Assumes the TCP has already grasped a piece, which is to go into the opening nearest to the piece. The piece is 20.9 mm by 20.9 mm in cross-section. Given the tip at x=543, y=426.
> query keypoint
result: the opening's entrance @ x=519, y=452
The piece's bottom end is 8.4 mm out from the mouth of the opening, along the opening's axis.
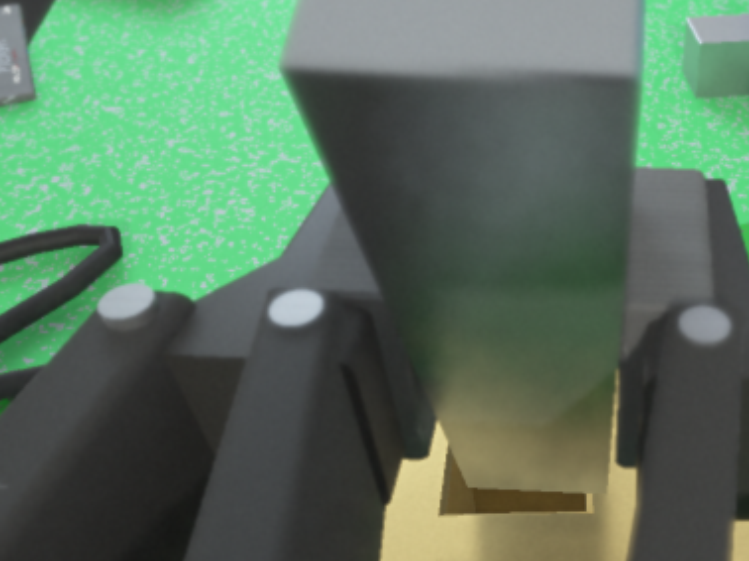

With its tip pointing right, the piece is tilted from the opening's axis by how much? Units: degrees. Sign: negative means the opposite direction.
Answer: 2
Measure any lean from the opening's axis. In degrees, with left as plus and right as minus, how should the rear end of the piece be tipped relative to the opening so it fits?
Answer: -2°
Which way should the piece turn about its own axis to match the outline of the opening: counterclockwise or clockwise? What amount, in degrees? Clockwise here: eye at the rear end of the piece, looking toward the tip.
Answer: counterclockwise, 4°
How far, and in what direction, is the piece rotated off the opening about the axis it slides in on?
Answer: 4 degrees clockwise
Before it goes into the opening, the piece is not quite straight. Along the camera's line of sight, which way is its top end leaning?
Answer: Toward the camera
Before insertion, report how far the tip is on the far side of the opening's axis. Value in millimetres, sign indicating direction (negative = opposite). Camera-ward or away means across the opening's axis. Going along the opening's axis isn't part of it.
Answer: -1.7
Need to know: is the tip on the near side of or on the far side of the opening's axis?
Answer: near side
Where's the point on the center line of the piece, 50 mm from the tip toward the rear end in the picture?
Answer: x=521, y=261
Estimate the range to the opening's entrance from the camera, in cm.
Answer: 14.1 cm
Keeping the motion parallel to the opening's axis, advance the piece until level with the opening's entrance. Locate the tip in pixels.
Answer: x=545, y=458
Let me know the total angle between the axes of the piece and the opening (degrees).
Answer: 20°
